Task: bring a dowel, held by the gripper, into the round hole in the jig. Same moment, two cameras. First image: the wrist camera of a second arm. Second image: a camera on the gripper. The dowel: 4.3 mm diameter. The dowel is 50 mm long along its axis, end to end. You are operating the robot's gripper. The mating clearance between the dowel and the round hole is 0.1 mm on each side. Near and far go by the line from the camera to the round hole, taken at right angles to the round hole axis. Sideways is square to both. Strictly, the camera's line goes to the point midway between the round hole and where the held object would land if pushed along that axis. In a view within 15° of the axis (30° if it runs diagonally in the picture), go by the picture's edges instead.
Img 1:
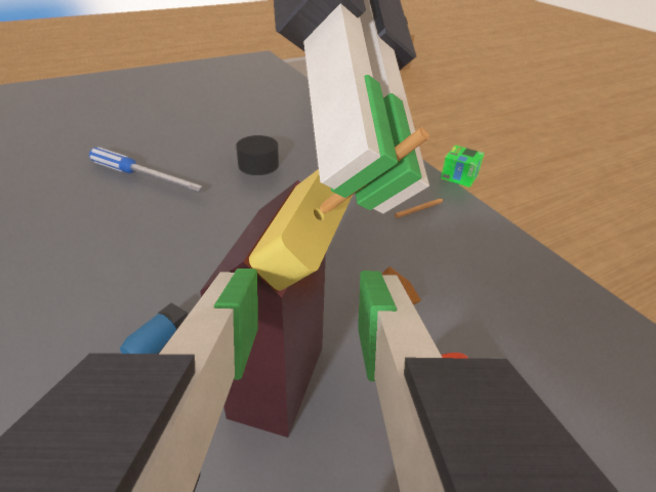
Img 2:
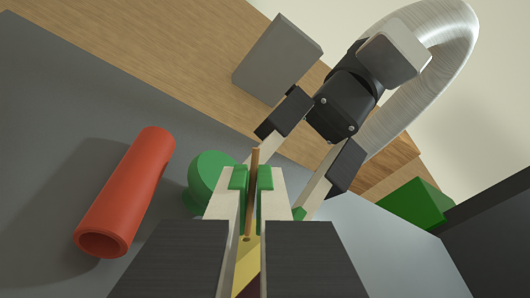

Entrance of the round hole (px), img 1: (318, 214)
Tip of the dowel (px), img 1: (322, 209)
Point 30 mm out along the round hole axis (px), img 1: (378, 174)
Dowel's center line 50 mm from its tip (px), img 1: (423, 133)
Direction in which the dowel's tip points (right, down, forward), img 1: [-0.63, 0.41, 0.66]
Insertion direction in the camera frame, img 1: [-0.69, 0.42, 0.59]
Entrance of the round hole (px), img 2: (246, 239)
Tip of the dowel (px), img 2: (246, 235)
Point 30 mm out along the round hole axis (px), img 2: (246, 189)
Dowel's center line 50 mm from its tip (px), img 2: (256, 148)
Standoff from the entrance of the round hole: 2.7 mm
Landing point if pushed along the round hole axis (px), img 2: (246, 239)
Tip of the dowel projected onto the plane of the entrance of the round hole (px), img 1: (317, 213)
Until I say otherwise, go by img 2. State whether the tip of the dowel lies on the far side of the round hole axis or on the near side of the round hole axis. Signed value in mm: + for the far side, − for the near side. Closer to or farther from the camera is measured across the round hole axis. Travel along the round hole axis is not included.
-0.4
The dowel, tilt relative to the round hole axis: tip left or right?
Left
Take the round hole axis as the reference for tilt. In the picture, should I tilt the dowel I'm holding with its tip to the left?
No
